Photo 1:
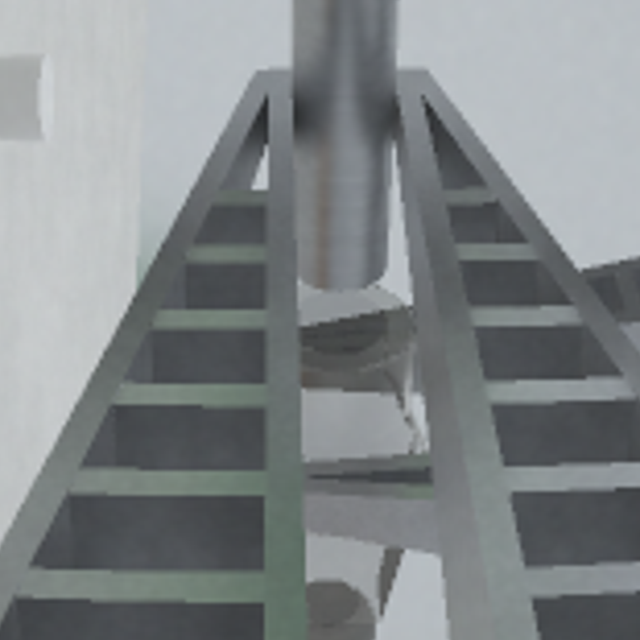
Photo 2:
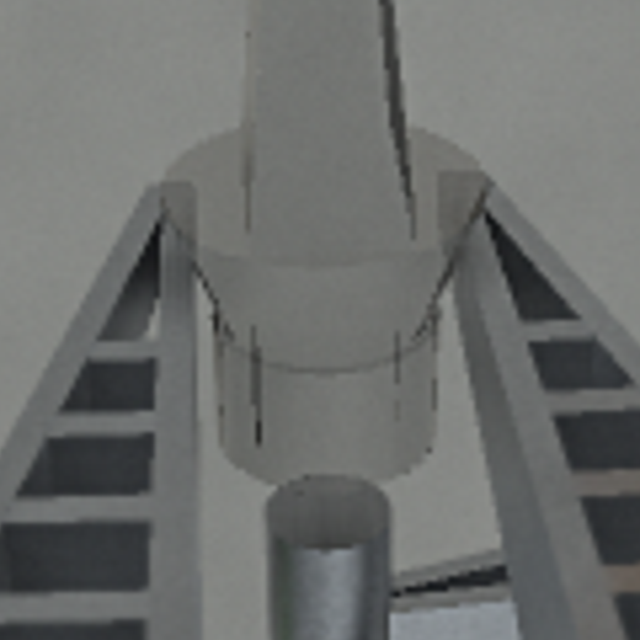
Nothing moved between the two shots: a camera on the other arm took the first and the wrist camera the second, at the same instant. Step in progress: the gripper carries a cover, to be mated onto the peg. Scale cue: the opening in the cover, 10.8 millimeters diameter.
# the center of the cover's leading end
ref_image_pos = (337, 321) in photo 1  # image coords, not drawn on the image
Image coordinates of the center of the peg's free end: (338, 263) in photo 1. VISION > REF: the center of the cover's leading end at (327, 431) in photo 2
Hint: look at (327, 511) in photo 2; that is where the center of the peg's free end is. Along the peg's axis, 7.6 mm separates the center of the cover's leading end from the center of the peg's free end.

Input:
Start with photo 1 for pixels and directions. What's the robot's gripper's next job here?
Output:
It's lined up and straight, so push it straight on.
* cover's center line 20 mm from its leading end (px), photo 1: (332, 460)
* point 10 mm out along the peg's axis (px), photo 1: (336, 339)
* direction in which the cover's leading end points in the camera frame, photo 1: [0.00, -0.89, -0.45]
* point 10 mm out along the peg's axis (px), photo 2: (326, 405)
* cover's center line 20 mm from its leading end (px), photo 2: (323, 197)
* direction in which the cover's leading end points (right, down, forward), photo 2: [0.03, 0.90, 0.43]
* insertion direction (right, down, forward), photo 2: [0.03, 0.90, 0.43]
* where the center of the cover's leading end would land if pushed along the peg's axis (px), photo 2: (327, 511)
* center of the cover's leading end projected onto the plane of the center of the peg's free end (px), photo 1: (338, 263)
